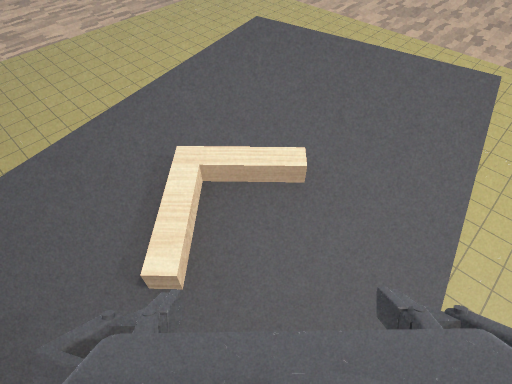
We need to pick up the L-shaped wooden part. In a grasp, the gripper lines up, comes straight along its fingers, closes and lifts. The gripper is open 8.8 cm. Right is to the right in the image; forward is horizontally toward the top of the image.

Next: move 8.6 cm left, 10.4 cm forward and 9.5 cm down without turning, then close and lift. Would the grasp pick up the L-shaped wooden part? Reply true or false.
true

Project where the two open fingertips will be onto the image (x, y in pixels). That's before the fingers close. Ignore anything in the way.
(124, 229) and (222, 227)

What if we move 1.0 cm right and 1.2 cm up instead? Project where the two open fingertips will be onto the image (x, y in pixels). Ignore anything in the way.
(199, 294) and (406, 291)

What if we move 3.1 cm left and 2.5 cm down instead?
(130, 322) and (301, 320)
